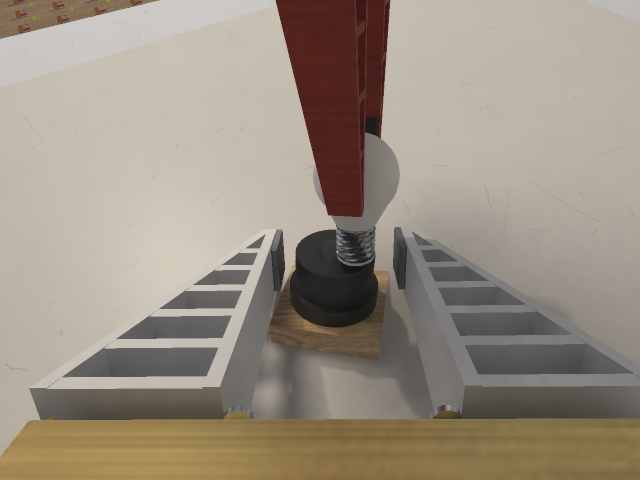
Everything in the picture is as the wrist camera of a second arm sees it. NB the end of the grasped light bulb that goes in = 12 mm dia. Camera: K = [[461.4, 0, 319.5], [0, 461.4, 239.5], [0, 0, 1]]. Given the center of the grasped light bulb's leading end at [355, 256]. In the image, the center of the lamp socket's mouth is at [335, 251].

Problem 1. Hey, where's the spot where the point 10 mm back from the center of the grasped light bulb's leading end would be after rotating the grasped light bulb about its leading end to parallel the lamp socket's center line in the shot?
[357, 229]

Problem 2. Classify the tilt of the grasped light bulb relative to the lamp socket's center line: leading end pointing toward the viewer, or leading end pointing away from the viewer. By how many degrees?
5° toward

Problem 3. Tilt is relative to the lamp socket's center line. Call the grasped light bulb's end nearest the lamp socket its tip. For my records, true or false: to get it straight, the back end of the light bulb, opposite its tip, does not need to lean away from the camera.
True

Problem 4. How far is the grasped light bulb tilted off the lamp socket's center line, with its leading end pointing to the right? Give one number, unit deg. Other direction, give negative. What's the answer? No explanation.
3

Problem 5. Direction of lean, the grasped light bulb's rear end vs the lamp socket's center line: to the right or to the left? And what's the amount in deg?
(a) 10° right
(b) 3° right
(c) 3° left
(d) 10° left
c

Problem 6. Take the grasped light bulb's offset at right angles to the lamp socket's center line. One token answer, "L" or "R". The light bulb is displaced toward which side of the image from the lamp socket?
R

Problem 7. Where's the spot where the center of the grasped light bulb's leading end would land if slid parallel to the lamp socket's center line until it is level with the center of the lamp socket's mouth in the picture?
[355, 263]

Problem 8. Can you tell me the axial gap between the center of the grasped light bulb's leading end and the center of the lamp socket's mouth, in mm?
2.7

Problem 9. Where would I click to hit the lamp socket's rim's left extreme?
[315, 249]

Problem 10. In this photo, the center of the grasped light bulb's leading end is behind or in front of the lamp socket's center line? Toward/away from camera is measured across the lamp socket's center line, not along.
in front

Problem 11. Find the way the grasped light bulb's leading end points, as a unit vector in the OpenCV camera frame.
[0.03, 0.87, 0.49]

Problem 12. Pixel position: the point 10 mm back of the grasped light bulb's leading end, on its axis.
[355, 227]

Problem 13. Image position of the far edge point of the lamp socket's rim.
[336, 239]
